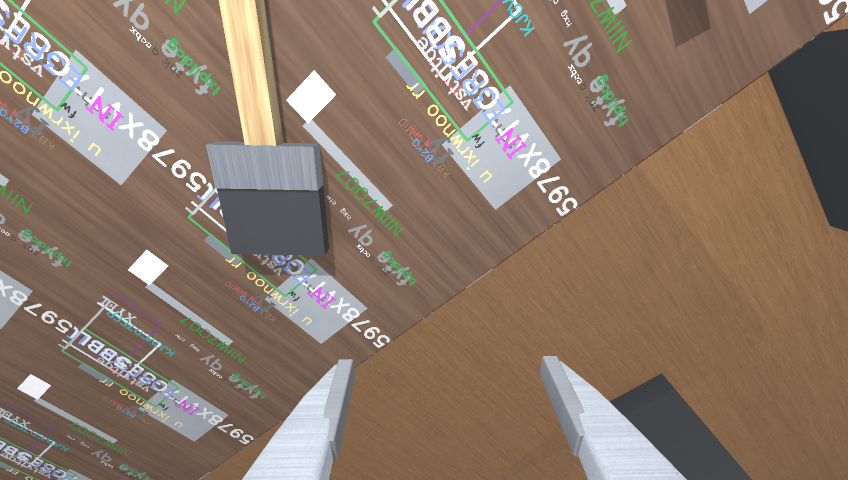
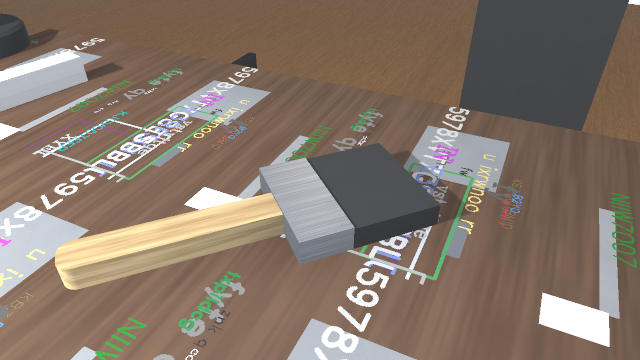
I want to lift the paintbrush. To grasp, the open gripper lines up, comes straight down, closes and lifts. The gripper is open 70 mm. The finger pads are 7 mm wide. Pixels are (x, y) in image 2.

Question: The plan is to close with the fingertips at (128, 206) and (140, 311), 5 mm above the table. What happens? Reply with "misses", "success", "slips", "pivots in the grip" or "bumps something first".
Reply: success
